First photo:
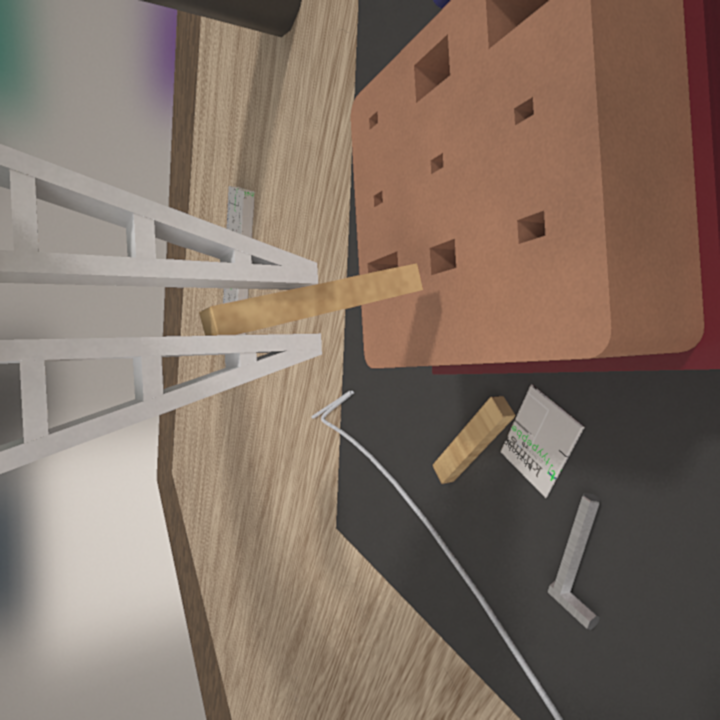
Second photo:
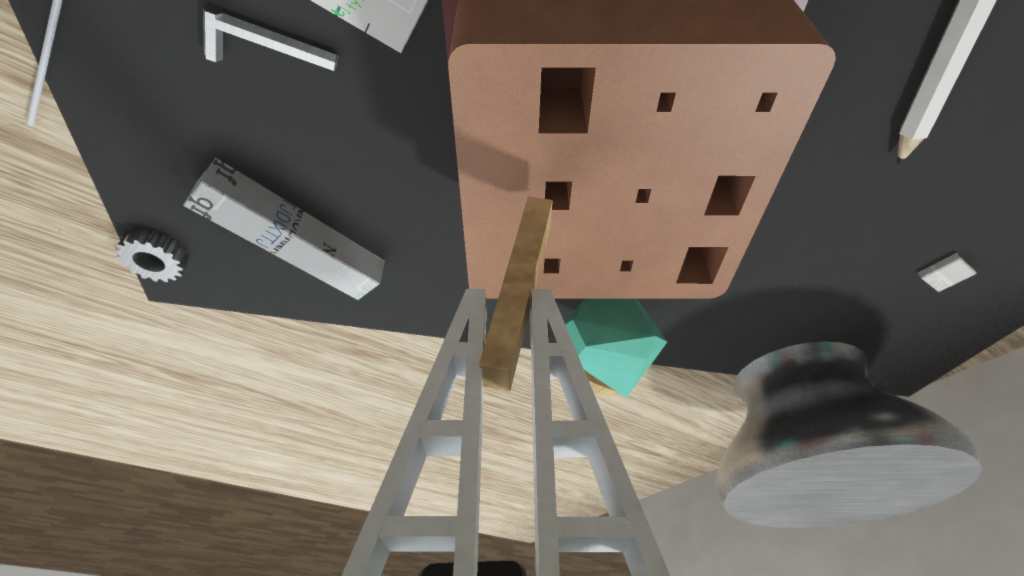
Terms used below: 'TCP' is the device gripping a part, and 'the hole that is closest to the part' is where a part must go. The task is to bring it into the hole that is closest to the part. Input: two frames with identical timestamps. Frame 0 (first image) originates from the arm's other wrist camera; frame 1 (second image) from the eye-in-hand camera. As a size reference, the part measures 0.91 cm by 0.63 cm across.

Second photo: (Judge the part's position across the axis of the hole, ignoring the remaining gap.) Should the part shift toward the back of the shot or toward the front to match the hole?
Toward the back

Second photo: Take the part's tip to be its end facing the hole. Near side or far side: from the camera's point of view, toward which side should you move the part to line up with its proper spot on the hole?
Far side

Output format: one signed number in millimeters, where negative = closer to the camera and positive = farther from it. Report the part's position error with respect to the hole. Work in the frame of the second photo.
-2.9

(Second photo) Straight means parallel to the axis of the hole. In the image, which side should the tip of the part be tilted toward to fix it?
Left

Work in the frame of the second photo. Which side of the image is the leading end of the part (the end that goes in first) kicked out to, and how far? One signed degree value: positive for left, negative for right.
-12°

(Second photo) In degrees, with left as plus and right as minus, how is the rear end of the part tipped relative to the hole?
+12°

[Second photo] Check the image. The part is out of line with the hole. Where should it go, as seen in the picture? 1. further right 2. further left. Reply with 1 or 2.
1
